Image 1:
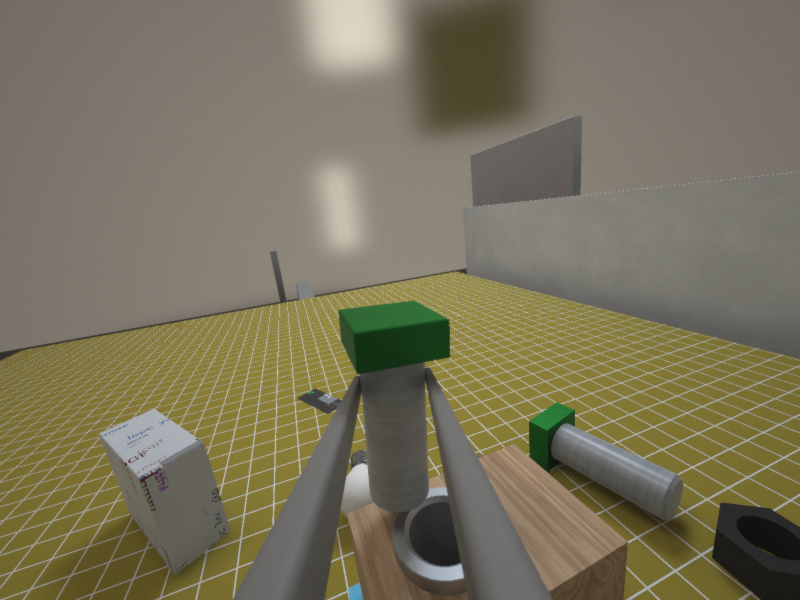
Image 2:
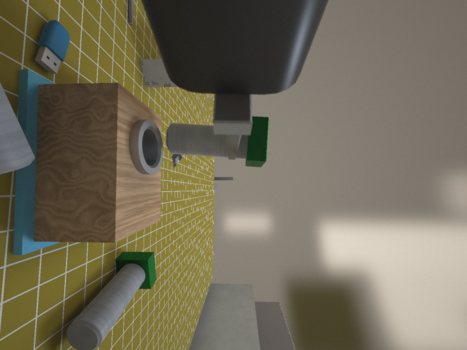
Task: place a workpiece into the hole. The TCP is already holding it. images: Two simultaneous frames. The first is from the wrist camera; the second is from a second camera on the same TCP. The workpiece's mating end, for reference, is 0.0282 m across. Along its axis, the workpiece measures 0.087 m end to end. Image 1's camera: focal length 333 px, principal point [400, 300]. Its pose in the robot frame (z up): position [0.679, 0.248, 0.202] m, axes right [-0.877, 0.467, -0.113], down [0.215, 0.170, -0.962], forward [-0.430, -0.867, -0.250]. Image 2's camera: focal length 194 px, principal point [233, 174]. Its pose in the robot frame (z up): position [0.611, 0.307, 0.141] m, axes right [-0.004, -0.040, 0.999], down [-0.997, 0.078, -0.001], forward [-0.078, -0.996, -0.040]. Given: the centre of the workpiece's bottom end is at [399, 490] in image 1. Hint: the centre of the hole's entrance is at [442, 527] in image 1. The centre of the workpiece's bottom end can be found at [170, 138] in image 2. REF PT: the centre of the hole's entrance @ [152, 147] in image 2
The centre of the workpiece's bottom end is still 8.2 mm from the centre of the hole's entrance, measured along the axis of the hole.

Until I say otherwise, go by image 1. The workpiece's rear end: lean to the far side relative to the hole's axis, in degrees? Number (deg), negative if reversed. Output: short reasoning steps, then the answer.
If it were straight, the workpiece would be seen about 46° from end-on
It's seen about 48° from end-on
Its rear end leans 48 - 46 = 2° to the far side, so its tip points to the near side
=> +2
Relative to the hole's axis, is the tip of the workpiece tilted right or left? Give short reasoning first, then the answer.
Tip at [399, 490]
50 mm back along its center line: [393, 394]
If it were straight, that would be at [386, 397]
The difference has a component of 7.5 px right
At about 2.27 px/mm, that's 7.5 / 2.27 = 3.3 mm
Its rear end leans asin(3.3 / 50) = 4° that way, so its tip points left
=> left
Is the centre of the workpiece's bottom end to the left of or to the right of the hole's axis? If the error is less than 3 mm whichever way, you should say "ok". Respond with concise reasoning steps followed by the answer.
Tip at [399, 490], hole at [442, 527]
Gap along the axis ≈ 8.2 mm
Pushed straight in, it lands at [401, 504]
Its miss has a component of 38.2 px left
Scale that way ≈ 2.17 px/mm
Offset = 38.2 / 2.17 = 17.6 mm
=> left
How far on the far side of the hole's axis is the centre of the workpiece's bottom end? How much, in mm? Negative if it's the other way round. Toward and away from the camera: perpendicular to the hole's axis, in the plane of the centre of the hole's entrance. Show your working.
Image 1: tip at [399, 490], hole at [442, 527]
Image 2: tip at [170, 138], hole at [152, 147]
Let g be the gap along the axis, d the offset away from image 1's camera, and s the offset to the right in image 1
s ≈ -17.6 mm
In image 1 it looks 15.3 mm out along the axis: 0.65 g + 0.75 d + 0.06 s = 15.3
In image 2 it looks 16.3 mm out along the axis: 0.91 g + 0.36 d - 0.2 s = 16.3
Solving: g = 8.2 mm, d = 14.7 mm
=> +14.7
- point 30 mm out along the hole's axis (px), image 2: [188, 147]
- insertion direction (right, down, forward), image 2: [-1.00, 0.00, 0.04]
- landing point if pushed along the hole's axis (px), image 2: [162, 138]
